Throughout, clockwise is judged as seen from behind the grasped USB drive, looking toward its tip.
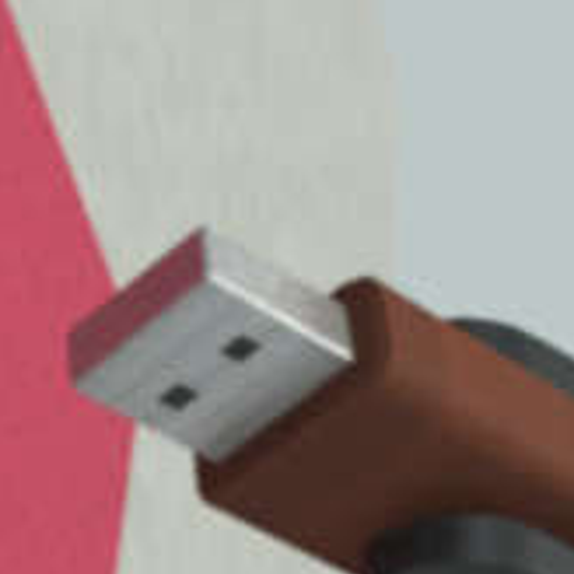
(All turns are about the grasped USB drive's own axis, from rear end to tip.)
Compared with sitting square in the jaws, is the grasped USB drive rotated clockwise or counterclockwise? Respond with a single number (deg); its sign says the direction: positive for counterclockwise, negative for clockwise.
-12
